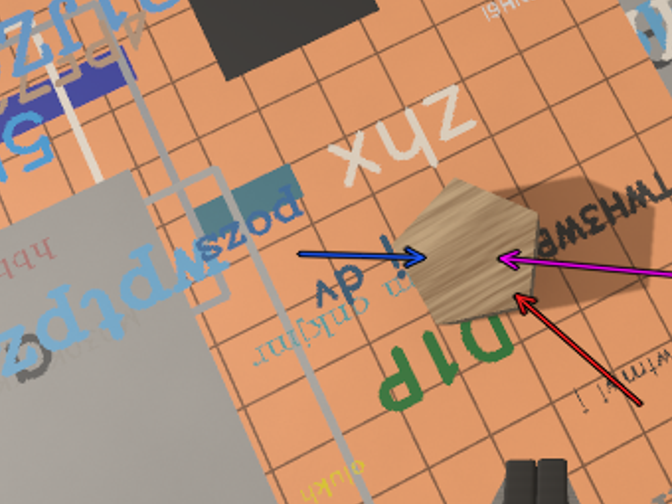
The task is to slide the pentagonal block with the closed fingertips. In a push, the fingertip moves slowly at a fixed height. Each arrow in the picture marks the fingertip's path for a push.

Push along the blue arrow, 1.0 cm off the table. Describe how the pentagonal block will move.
It slides along with almost no turn.
